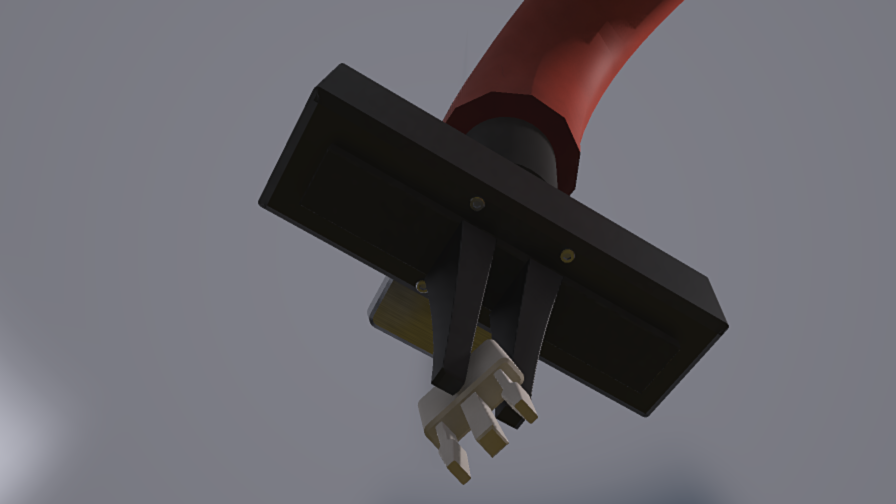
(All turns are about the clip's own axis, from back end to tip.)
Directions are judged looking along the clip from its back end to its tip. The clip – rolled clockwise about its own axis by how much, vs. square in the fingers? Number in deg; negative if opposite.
-19
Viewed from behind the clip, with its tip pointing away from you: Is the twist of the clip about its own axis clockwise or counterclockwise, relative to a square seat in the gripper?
counterclockwise
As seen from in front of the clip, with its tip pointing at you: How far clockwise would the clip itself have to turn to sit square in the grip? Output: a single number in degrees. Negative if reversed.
-19
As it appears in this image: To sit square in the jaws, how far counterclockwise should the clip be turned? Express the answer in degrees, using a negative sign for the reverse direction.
19
